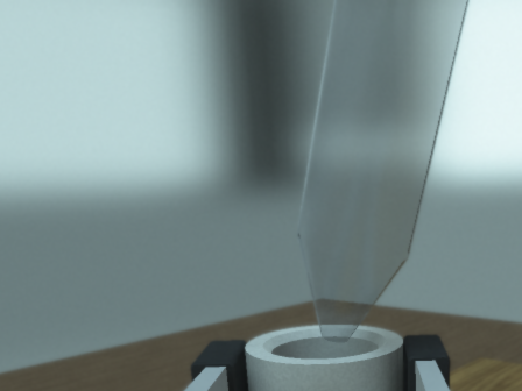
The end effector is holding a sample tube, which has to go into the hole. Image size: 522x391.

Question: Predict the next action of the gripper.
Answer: Tilt the sample tube's tail end 13° left and 8° farther from the camera, pivoting on its tip. Move the sample tube 2.4 mm left and 6.8 mm farther from the camera. Then guide it straight in.

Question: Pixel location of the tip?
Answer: (334, 337)

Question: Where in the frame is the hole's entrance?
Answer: (325, 342)

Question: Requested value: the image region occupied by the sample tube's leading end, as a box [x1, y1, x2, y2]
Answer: [321, 331, 347, 342]

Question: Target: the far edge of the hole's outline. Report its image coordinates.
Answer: (325, 329)

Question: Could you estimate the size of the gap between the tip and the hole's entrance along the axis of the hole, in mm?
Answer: 2.8 mm

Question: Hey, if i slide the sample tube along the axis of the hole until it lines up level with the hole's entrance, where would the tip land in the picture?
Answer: (335, 348)
